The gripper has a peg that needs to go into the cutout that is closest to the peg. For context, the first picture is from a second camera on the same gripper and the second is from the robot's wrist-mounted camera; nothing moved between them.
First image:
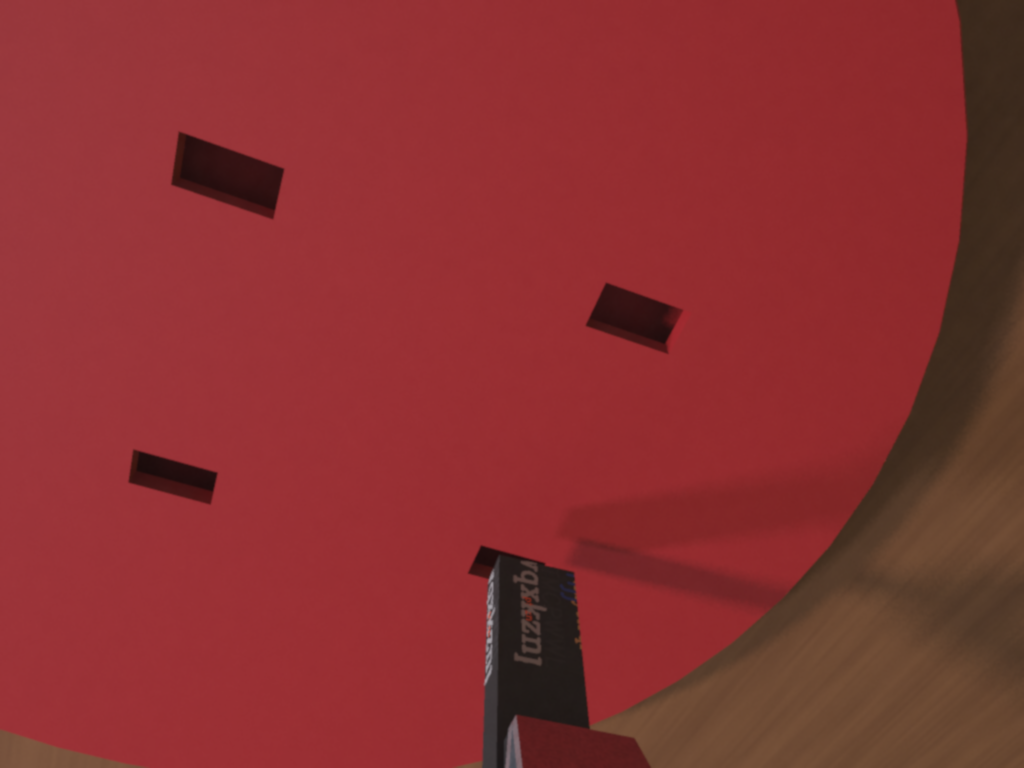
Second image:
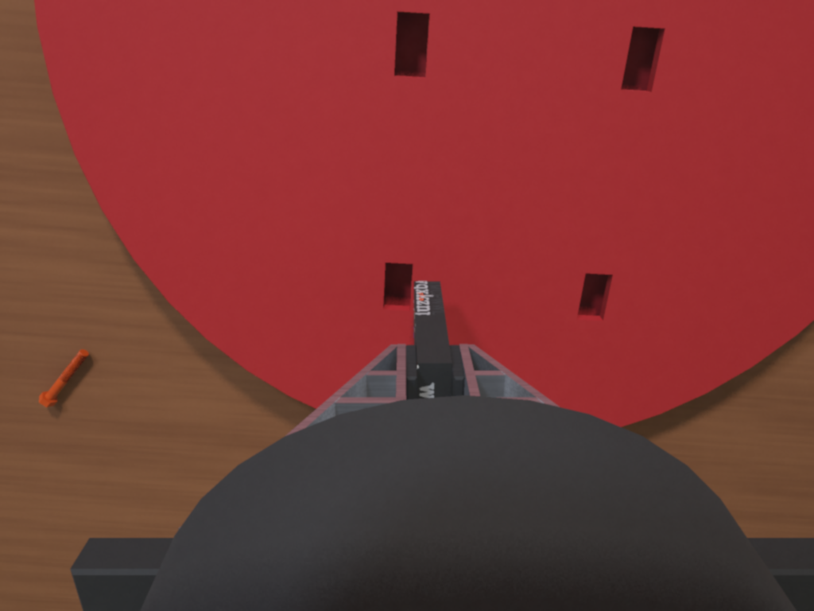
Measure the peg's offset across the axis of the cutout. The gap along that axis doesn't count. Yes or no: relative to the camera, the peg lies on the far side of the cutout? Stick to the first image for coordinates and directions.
No
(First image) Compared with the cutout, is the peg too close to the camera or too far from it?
Too close
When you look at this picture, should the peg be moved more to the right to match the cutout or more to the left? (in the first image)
left
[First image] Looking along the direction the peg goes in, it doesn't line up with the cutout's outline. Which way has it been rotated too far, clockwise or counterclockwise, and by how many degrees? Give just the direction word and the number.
counterclockwise 3
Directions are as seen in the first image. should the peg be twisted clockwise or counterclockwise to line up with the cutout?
clockwise
